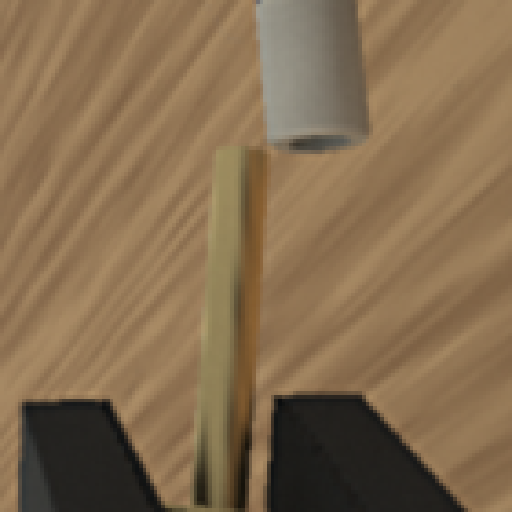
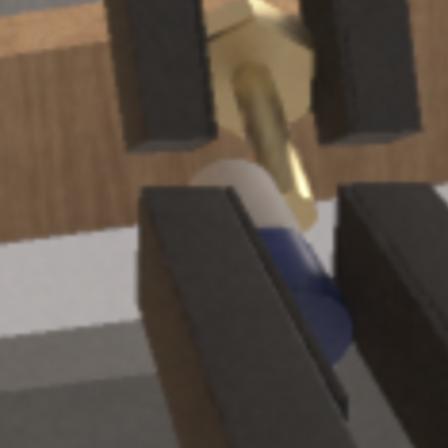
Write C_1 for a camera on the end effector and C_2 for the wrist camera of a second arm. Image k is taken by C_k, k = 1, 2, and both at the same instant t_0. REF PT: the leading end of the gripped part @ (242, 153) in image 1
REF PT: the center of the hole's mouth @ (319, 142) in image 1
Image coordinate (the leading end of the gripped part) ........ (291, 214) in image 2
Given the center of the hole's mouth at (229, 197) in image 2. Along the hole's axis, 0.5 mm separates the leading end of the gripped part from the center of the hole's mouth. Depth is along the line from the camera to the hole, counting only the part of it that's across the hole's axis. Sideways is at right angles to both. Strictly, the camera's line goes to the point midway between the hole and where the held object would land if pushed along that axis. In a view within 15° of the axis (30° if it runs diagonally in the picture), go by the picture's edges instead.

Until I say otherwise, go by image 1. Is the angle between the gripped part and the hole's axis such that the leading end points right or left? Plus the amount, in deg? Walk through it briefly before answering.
Leading end at (242, 153)
30 mm back along its center line: (219, 488)
If it were straight, that would be at (270, 493)
The difference has a component of 50.2 px left
At about 12.4 px/mm, that's 50.2 / 12.4 = 4.0 mm
Its tail end leans asin(4.0 / 30) = 8° that way, so its leading end points right
So: Right, 8°

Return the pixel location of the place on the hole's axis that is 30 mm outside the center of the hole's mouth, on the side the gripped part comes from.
(353, 487)

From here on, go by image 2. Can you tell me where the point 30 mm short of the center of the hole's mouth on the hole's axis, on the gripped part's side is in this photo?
(162, 71)

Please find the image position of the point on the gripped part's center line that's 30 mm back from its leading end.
(254, 88)

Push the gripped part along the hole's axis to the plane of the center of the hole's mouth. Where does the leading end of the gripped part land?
(293, 216)

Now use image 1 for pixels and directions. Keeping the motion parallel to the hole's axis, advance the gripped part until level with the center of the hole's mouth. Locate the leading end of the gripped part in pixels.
(241, 148)

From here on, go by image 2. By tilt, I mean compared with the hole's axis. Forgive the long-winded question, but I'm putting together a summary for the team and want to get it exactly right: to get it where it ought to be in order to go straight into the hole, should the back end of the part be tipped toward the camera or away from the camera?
Toward

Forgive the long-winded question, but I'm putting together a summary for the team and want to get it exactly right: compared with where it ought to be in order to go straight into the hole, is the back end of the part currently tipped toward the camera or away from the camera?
Away

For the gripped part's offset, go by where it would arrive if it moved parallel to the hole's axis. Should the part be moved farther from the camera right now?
No
